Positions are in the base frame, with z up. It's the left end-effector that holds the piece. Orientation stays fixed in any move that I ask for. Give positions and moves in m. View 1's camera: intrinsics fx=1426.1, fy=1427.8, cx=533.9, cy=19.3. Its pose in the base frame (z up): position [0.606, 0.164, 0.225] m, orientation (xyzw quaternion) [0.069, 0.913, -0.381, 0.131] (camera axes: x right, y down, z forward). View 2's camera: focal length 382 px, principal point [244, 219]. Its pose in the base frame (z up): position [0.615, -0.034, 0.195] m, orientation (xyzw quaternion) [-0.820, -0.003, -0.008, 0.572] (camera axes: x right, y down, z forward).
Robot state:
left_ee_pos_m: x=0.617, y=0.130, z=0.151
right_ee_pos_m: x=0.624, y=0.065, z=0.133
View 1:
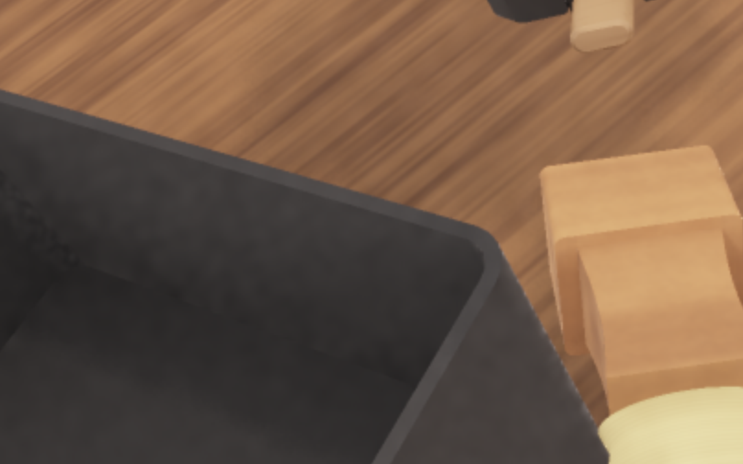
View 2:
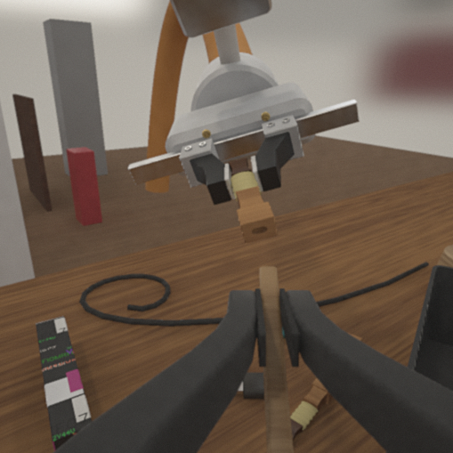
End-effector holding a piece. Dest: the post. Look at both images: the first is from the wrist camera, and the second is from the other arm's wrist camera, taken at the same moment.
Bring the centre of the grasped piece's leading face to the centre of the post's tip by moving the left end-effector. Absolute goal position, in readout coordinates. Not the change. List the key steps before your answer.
Now at x=0.617, y=0.130, z=0.151
Move by x=0.002, y=-0.022, z=-0.004
x: 0.617 + 0.002 = 0.619
y: 0.130 - 0.022 = 0.108
z: 0.151 - 0.004 = 0.147
Answer: x=0.619, y=0.108, z=0.147
